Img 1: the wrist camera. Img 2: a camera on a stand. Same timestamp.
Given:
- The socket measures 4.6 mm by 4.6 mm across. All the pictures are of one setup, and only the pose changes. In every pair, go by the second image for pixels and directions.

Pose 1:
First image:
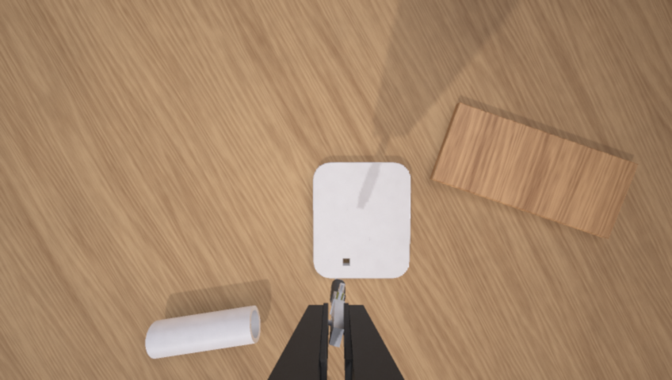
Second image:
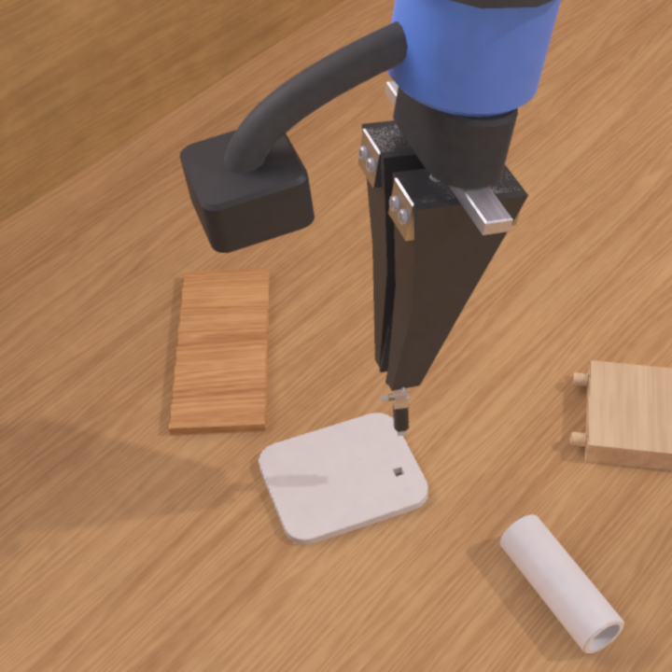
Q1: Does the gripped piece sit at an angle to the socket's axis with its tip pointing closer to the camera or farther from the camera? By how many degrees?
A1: Farther, 2 degrees
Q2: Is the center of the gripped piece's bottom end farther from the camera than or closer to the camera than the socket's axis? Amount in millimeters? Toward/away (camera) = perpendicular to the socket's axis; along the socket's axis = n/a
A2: Closer, 5.4 mm
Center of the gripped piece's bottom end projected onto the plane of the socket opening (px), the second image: (401, 480)
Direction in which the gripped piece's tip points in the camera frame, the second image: [0.06, 0.67, 0.74]

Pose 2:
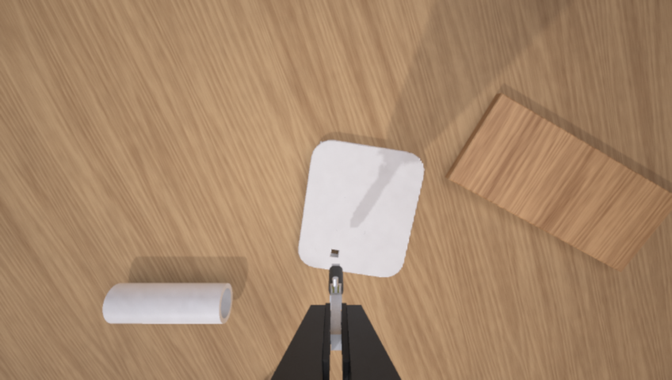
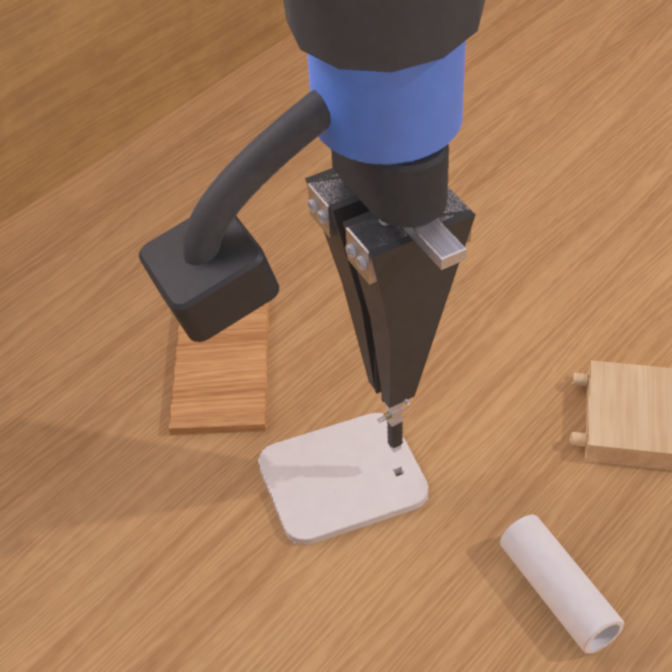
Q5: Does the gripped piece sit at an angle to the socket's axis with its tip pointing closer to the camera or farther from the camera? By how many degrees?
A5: 0 degrees
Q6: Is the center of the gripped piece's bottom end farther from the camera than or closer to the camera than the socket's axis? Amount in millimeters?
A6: Closer, 0.1 mm
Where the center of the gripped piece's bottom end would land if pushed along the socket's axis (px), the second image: (395, 471)
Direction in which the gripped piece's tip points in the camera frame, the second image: [0.04, 0.69, 0.72]
